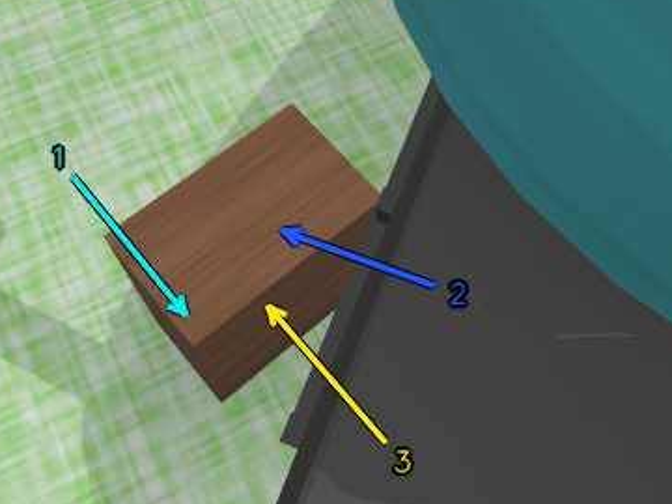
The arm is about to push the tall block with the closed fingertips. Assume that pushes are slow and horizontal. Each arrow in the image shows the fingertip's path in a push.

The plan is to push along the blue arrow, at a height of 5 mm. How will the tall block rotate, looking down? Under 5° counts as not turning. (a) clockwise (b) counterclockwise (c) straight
b
